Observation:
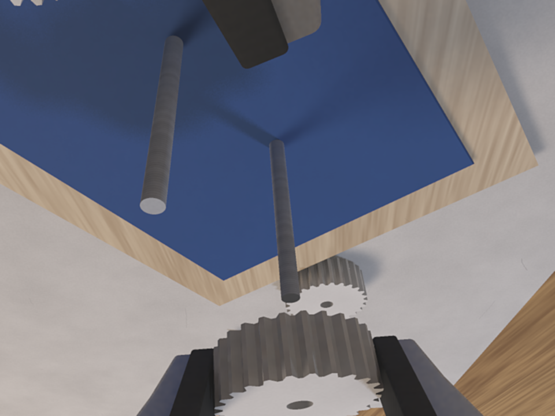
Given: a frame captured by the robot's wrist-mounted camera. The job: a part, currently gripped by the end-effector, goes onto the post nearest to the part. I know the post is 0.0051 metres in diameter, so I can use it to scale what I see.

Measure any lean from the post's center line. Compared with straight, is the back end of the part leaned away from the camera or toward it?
Away from the camera
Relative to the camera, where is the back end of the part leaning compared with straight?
Away from the camera
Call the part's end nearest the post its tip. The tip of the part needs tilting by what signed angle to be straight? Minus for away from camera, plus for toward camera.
-2°
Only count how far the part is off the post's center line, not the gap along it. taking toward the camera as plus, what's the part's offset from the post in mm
-4.3 mm
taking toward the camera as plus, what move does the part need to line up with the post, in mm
+4.3 mm
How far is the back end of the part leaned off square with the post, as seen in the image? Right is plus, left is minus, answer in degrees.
2°
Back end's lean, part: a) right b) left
a
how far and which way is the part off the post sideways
0.7 mm left
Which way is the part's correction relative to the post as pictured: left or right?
Right
